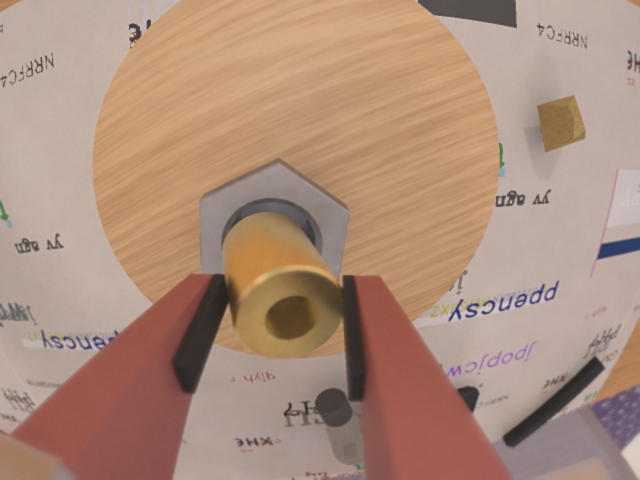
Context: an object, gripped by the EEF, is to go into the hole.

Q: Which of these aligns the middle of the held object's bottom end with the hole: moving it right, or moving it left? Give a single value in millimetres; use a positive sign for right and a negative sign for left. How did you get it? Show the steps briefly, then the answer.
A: Leading end at (265, 253), hole at (271, 246)
Gap along the axis ≈ 3.4 mm
Pushed straight in, it lands at (266, 246)
Its miss has a component of 5.7 px left
Scale that way ≈ 4.05 px/mm
Offset = 5.7 / 4.05 = 1.4 mm
Final answer: 1.4

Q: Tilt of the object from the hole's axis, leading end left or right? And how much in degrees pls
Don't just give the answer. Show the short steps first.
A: Leading end at (265, 253)
20 mm back along its center line: (284, 300)
If it were straight, that would be at (260, 302)
The difference has a component of 23.4 px right
At about 5.32 px/mm, that's 23.4 / 5.32 = 4.4 mm
Its rear end leans asin(4.4 / 20) = 13° that way, so its leading end points left
Final answer: 13° left
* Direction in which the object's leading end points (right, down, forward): [-0.33, -0.41, 0.85]
